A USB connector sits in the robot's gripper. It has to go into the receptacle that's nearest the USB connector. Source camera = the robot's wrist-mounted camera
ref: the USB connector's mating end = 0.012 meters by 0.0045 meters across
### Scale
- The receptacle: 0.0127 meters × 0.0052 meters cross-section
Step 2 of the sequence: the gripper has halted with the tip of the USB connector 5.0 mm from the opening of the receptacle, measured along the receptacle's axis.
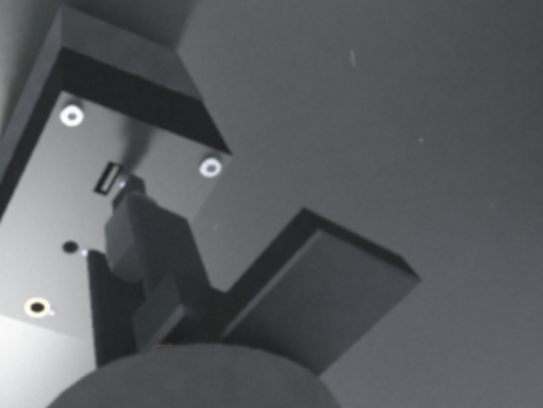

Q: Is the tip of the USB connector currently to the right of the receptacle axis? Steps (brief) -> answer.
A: Tip at (127, 190), receptacle at (107, 179)
Gap along the axis ≈ 5.0 mm
Pushed straight in, it lands at (125, 180)
Its miss has a component of 17.3 px to the right
Scale that way ≈ 3.17 px/mm
Offset = 17.3 / 3.17 = 5.5 mm
Final answer: yes
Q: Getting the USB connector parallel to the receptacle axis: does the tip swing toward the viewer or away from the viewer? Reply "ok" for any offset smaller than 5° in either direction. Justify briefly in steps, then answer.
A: Tip at (127, 190)
30 mm back along its center line: (136, 261)
If it were straight, that would be at (141, 261)
The difference has a component of 1.5 px toward the viewer
At about 3.01 px/mm, that's 1.5 / 3.01 = 0.5 mm
Its rear end leans asin(0.5 / 30) = 1° that way, so its tip points away from the viewer
Final answer: ok
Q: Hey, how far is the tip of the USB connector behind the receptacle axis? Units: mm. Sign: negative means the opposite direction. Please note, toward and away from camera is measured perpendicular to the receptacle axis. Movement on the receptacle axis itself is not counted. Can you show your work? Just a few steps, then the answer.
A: Tip at (127, 190), receptacle at (107, 179)
Gap along the axis ≈ 5.0 mm
Pushed straight in, it lands at (125, 180)
Its miss has a component of 4.6 px away from the viewer
Scale that way ≈ 2.63 px/mm
Offset = 4.6 / 2.63 = 1.7 mm
Final answer: +1.7
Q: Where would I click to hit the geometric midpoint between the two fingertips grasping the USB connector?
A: (136, 235)
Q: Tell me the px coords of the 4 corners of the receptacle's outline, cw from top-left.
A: (108, 160), (124, 165), (106, 196), (92, 191)
